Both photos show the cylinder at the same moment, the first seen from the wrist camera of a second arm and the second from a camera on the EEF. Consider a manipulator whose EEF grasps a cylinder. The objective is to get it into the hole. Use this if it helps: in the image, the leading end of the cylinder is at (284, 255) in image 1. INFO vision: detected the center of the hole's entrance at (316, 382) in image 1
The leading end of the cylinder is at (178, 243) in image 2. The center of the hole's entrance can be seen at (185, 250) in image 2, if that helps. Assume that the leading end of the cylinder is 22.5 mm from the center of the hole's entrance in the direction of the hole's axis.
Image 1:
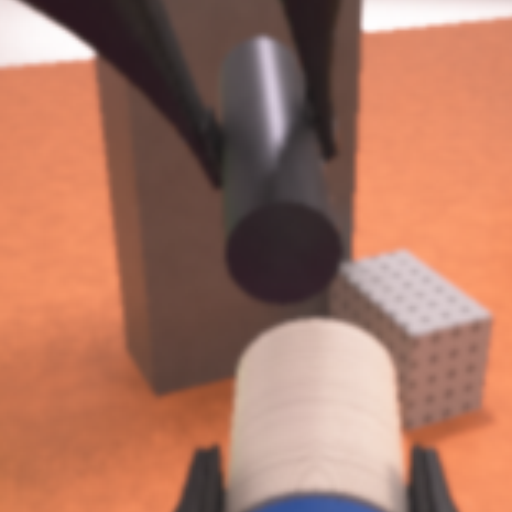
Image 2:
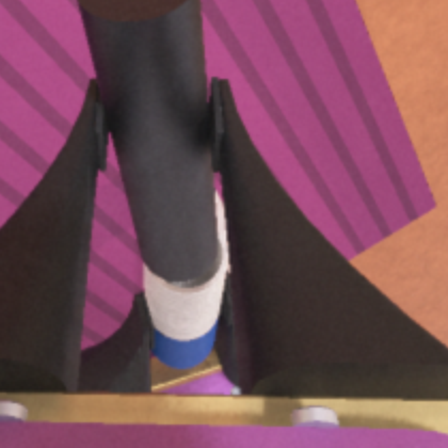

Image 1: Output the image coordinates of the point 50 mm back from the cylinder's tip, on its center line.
(267, 133)
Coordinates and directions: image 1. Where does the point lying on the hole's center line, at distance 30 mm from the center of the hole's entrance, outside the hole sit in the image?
(316, 271)
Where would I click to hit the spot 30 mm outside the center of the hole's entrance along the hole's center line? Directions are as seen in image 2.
(189, 192)
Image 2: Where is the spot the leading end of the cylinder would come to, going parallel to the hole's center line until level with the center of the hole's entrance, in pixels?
(176, 283)
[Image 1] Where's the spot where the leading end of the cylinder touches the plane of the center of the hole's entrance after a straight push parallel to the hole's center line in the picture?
(280, 339)
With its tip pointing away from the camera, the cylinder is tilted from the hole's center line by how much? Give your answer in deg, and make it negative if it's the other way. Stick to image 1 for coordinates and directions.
-3
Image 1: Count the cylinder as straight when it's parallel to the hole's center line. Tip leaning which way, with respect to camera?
Toward the camera.
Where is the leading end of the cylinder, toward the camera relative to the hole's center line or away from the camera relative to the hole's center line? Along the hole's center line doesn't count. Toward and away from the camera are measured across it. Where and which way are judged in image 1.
Toward
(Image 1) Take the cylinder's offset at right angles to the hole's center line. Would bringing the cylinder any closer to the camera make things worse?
Yes
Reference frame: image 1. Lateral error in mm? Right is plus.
-5.5 mm
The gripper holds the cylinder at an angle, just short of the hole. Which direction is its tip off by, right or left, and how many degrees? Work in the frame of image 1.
Right, 5 degrees
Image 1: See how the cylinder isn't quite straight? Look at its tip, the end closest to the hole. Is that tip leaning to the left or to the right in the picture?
Right
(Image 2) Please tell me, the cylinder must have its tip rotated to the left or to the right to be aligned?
To the left.
